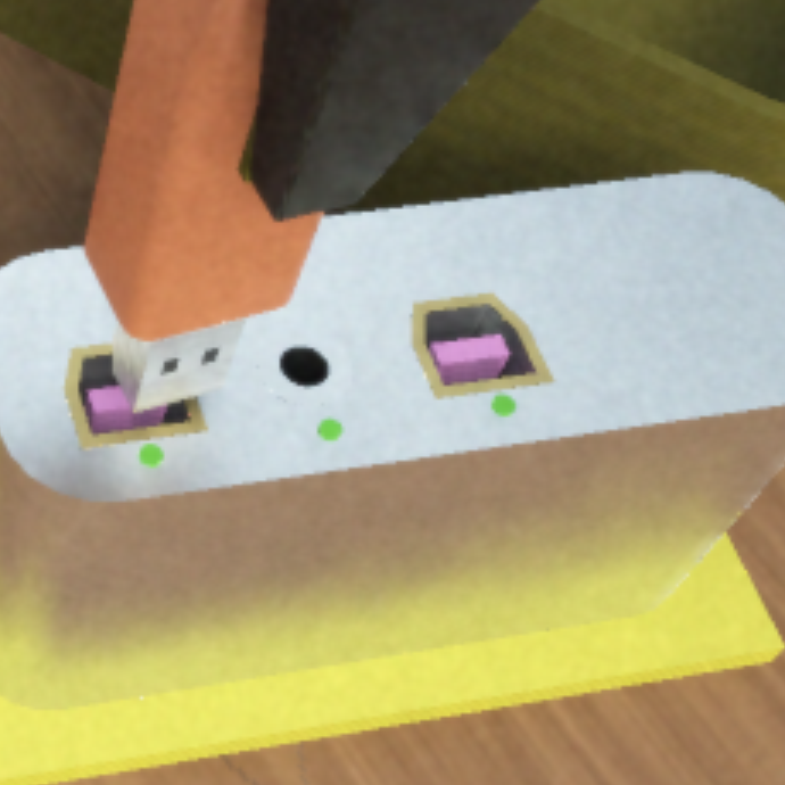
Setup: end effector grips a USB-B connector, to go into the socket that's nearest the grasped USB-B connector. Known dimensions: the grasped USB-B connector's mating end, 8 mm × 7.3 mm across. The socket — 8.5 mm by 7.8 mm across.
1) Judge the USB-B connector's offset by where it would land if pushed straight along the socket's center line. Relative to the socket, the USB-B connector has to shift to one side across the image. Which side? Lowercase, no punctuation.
left
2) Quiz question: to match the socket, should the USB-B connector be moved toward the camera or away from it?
Toward it
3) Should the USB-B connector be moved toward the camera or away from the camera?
toward the camera
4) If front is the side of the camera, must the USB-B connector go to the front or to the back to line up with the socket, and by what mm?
To the front, 1.8 mm.
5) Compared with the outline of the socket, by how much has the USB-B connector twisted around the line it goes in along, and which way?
Anticlockwise, 8°.
